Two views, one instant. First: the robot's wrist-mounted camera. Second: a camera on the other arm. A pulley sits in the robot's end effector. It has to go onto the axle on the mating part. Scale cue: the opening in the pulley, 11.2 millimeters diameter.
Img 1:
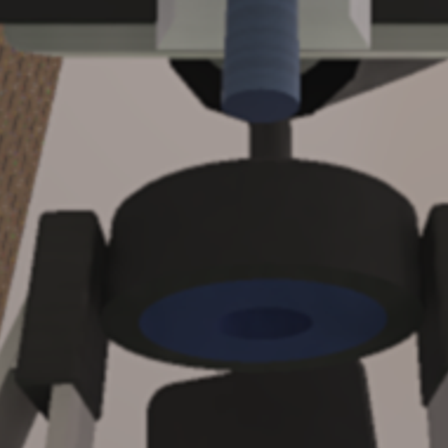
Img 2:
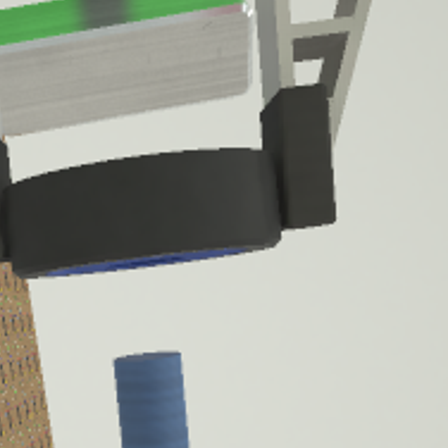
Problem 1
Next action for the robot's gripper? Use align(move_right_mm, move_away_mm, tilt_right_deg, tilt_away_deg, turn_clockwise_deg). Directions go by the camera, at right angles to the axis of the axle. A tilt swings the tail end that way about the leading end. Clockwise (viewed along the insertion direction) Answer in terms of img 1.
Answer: align(-1.0, -4.4, 1, 4, 0)

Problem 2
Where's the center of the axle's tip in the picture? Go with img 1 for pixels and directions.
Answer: [260, 106]

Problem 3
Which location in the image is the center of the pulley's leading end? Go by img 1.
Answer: [267, 223]

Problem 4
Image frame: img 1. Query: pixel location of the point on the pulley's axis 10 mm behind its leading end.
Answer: [265, 306]

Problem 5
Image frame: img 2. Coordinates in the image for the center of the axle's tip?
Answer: [146, 356]

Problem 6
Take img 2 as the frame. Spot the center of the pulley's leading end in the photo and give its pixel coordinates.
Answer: [145, 262]

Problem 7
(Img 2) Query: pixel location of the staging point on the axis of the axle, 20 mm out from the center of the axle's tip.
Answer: [133, 217]

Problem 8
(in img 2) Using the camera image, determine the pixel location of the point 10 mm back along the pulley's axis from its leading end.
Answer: [137, 190]

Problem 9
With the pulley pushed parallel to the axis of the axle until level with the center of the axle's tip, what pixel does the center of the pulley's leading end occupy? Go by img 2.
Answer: [154, 359]

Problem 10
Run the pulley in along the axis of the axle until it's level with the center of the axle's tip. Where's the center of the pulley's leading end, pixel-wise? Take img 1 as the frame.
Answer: [268, 121]

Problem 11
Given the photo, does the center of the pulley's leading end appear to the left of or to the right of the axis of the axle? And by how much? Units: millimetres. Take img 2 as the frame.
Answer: right, 1 mm

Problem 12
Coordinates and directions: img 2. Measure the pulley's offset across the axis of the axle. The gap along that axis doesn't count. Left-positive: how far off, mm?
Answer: -1 mm
